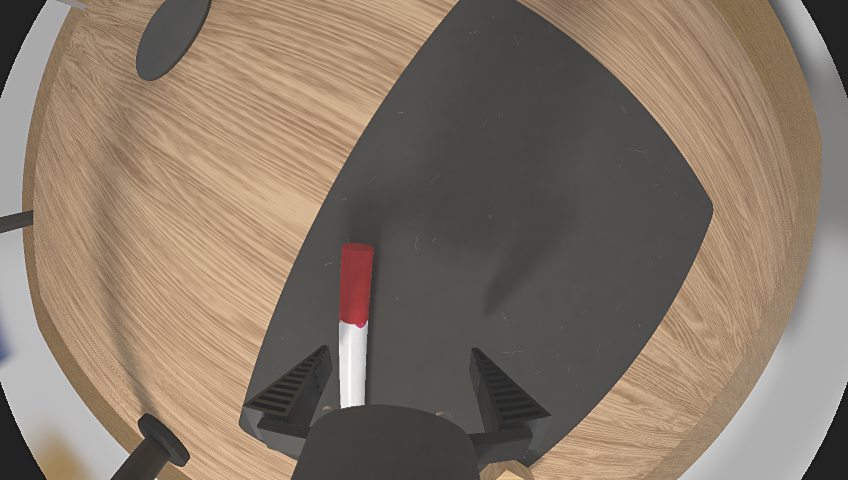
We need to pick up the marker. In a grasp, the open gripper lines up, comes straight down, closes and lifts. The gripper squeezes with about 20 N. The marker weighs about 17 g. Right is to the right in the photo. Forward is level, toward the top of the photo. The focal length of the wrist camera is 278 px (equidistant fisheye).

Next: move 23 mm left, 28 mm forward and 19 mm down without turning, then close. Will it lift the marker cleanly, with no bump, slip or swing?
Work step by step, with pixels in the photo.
Open fingertips: (297, 293) and (425, 297)
Their height above the table: 5 mm
Way in: clear.
The fingers overlap it by 11 mm from their tips.
Width at the pads: 17 mm
Once gripped, the pads press on it head-on.
Weight: about 17 g
Center of mass: (352, 360), 41 mm horizontally from the middle of where it's gripped
The pads can hold that.
Answer: Yes.

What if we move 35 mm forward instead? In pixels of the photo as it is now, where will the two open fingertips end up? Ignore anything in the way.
(321, 297) and (474, 299)
